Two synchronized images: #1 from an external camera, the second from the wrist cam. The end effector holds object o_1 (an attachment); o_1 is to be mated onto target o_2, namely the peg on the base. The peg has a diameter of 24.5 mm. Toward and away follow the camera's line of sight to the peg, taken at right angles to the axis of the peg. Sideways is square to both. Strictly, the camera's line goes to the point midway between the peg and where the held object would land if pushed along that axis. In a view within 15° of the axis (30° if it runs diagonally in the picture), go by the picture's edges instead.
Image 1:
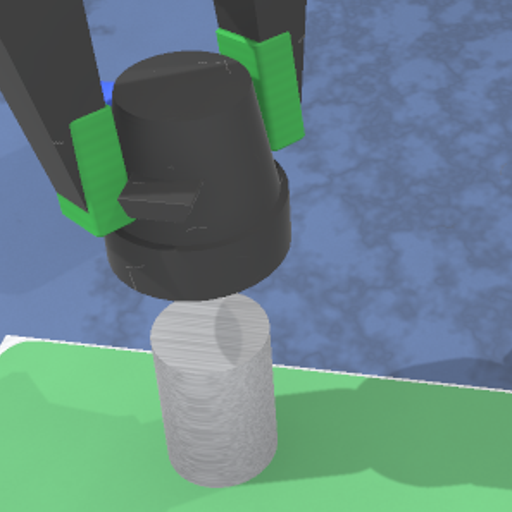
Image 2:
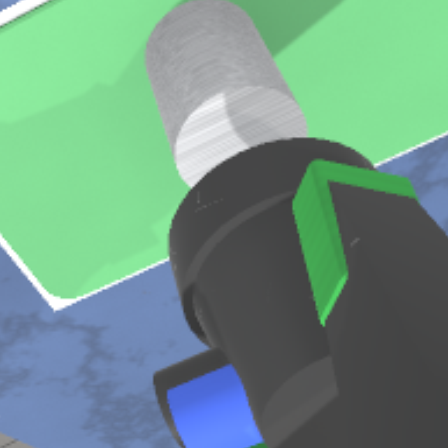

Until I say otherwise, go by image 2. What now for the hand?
It's lined up and straight, so slide it straight on.
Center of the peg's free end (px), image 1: [210, 330]
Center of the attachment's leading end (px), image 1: [200, 240]
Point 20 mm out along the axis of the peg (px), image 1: [201, 255]
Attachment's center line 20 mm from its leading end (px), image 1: [190, 156]
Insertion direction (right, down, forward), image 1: [0.00, 0.83, 0.56]
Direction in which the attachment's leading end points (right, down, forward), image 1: [0.00, 0.83, 0.56]
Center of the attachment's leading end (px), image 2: [277, 230]
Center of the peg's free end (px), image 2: [241, 146]
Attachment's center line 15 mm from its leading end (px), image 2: [305, 296]
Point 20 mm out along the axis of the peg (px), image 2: [271, 215]
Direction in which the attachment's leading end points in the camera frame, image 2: [-0.14, -0.65, 0.74]
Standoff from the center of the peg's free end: 23.8 mm
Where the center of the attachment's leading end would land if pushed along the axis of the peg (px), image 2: [241, 146]
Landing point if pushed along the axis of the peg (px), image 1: [210, 330]
